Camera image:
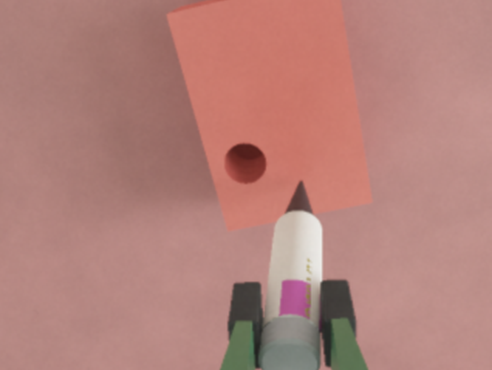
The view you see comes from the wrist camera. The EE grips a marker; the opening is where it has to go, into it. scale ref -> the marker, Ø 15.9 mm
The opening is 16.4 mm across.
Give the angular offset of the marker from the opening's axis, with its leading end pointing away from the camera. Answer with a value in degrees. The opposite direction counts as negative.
-8

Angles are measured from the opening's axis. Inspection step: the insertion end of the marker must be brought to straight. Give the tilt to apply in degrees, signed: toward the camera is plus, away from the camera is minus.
-8°

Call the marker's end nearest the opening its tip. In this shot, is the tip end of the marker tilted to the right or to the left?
It's tilted to the right.

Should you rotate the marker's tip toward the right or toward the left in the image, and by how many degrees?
Toward the left, 3°

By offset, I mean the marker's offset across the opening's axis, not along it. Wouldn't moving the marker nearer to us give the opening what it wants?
Yes

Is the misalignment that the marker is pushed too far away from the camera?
Yes

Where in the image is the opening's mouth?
[245, 163]

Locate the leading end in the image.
[301, 181]

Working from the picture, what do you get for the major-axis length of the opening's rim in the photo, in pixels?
43 px

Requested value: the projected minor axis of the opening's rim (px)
41 px

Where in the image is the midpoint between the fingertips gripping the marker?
[291, 303]

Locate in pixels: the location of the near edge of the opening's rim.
[245, 142]

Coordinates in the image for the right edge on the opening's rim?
[266, 164]

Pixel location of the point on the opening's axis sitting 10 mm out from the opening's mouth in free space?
[243, 172]

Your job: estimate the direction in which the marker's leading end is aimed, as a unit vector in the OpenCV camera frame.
[0.06, -0.57, 0.82]

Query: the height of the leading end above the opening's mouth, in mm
2.1 mm

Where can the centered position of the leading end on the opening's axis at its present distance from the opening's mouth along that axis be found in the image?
[244, 165]

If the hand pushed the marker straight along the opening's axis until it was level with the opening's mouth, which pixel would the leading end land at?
[301, 180]
